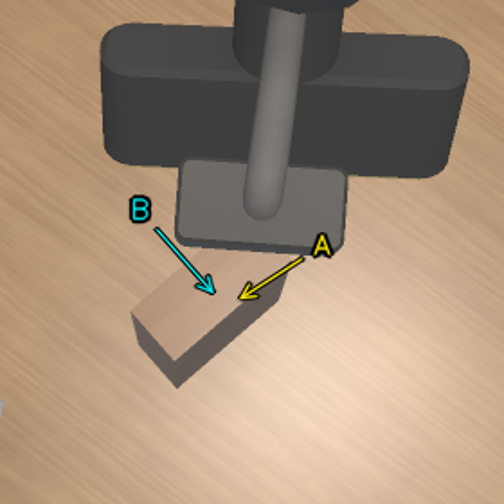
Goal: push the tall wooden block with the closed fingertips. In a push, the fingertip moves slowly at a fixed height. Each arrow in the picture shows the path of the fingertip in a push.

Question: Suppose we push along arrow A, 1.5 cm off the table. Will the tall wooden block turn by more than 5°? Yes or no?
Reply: No
